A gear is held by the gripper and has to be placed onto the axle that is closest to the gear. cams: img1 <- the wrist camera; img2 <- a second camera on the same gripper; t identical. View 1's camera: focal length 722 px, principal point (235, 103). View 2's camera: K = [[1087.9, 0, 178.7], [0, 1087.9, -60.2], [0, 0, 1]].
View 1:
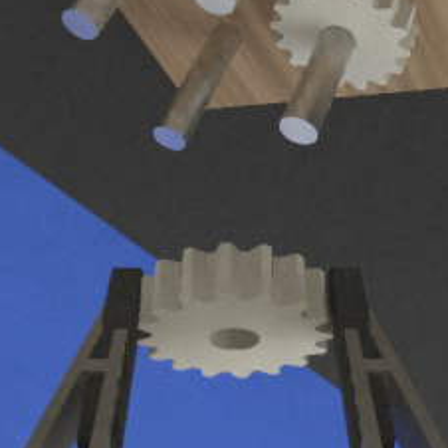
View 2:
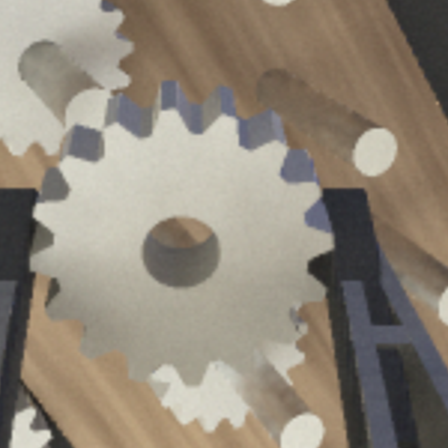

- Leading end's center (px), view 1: (234, 291)
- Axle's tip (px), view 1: (298, 131)
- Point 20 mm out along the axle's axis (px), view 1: (267, 201)
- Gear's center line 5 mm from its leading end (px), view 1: (234, 316)
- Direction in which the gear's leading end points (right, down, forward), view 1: [0.00, -0.74, 0.67]
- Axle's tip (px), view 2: (92, 115)
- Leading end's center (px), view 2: (181, 214)
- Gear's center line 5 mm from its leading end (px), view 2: (181, 233)
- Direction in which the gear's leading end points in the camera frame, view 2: [0.00, -0.22, 0.98]
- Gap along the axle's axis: 41.3 mm
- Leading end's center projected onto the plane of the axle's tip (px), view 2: (85, 115)
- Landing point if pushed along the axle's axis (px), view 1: (302, 132)
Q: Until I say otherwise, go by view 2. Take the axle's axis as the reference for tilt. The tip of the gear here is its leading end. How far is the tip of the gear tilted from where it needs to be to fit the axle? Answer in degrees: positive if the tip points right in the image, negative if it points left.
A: +22°
